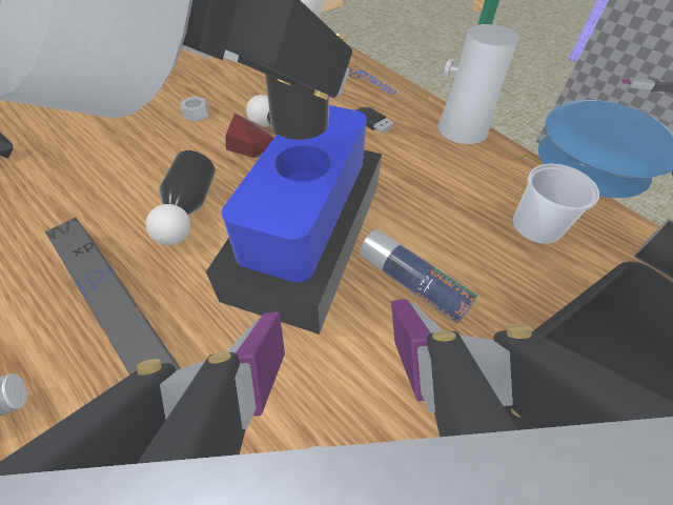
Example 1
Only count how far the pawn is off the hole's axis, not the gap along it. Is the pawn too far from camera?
Yes
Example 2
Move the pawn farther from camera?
No
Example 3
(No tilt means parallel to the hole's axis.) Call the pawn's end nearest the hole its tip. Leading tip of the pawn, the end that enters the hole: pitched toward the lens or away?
Toward the lens
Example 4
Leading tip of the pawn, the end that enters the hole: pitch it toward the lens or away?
Away
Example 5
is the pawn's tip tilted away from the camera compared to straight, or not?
no
